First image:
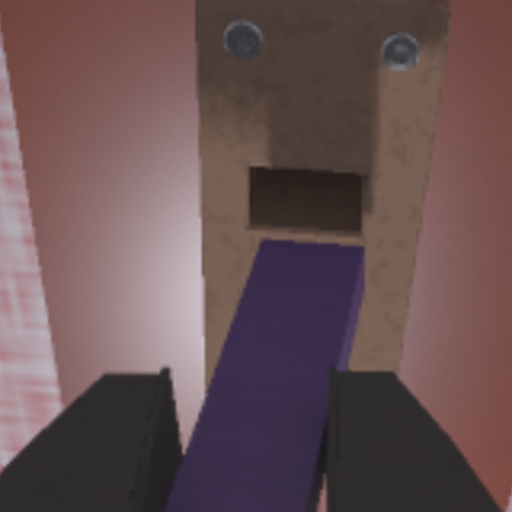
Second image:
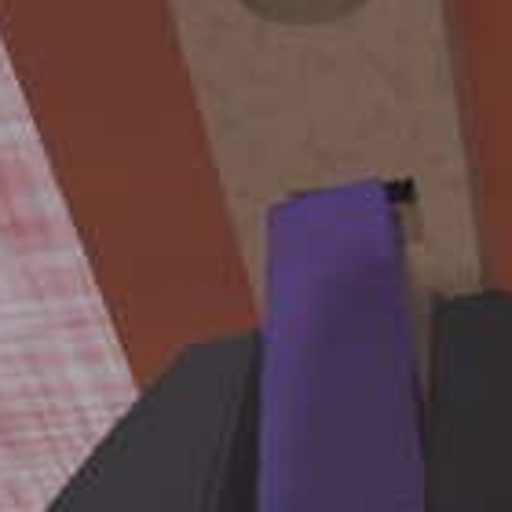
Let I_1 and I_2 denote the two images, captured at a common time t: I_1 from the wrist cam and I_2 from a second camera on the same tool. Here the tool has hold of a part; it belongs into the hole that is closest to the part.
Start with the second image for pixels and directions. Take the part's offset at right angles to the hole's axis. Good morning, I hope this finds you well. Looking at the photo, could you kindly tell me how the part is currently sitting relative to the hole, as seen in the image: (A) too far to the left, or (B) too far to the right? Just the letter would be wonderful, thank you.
A
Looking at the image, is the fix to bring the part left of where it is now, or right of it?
The fix is to bring it right.
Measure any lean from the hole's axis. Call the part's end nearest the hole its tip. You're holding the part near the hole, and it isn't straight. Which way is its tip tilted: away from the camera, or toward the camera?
away
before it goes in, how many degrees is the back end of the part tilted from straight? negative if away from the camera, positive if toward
+3°
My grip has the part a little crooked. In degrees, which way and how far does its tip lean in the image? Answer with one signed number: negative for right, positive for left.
7°
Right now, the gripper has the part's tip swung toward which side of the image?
Left
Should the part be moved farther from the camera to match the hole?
Yes
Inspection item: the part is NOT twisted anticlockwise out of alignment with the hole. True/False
False
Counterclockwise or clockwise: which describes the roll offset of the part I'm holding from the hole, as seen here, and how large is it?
Counterclockwise, 5°.
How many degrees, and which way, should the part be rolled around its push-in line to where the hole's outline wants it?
5° clockwise.
